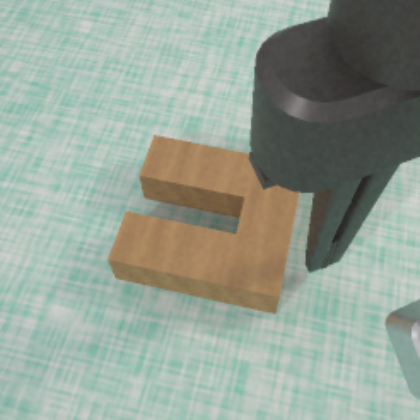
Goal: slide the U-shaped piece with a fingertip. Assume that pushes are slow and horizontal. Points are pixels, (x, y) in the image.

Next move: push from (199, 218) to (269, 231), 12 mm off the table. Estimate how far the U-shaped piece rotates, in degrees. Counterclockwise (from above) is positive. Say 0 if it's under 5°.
0

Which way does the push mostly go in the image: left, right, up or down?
right
